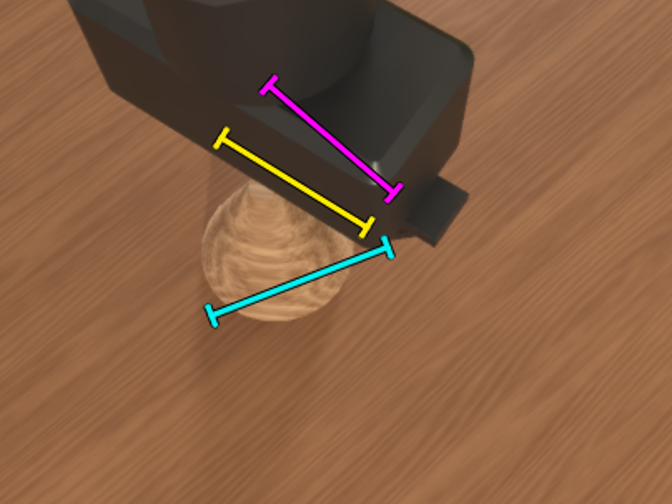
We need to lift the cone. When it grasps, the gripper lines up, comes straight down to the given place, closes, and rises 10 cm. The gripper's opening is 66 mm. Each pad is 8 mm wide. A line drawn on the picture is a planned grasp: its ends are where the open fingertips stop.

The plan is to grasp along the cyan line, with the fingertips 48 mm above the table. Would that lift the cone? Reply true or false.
false
